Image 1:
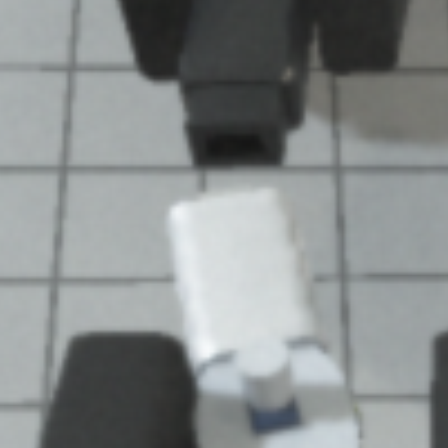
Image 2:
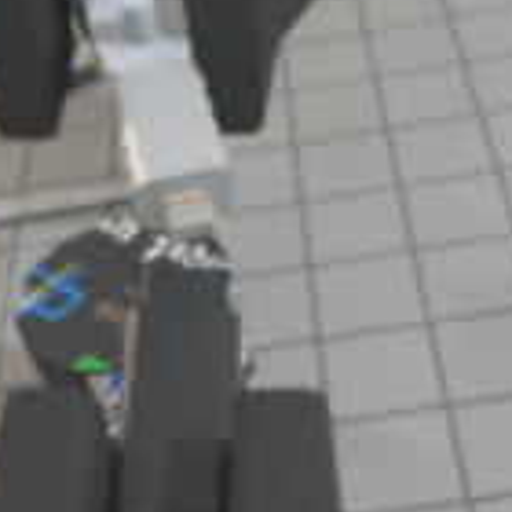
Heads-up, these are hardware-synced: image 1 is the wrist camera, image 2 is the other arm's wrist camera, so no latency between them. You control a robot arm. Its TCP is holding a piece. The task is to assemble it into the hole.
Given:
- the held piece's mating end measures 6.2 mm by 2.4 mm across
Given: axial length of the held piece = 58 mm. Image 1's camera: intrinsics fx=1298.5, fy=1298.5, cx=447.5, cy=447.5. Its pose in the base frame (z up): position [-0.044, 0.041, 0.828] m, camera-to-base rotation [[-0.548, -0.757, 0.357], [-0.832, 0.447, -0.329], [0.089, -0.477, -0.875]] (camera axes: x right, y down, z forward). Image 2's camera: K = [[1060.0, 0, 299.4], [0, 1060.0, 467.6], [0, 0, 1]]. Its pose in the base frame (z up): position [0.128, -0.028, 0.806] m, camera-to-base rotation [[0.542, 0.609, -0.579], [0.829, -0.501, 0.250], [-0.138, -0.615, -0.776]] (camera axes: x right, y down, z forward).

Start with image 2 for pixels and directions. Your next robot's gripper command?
Swing the piece's back end 15 degrees to the right, pivoting on its tip. Then guide it straight in.

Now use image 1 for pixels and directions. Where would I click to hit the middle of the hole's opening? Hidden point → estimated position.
[234, 145]

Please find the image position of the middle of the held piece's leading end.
[226, 197]

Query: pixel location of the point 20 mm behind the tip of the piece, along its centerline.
[257, 340]

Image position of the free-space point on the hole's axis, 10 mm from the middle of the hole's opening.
[224, 213]

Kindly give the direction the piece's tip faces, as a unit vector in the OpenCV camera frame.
[-0.24, -0.75, 0.61]

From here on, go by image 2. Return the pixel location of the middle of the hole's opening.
[189, 282]

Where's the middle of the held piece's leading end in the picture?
[193, 231]

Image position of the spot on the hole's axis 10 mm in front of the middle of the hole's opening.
[194, 218]

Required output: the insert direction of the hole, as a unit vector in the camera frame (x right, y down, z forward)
[0.00, 0.86, -0.51]

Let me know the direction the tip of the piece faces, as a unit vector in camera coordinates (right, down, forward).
[0.25, 0.85, -0.46]

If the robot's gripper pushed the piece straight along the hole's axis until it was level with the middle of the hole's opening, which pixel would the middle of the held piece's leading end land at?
[189, 282]

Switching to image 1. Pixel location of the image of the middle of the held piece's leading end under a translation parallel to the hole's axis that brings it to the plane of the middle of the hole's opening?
[234, 144]

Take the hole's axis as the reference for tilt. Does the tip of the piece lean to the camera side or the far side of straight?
It leans to the far side, by 6°.

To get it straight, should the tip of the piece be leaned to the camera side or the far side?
Lean it 6° to the camera side.
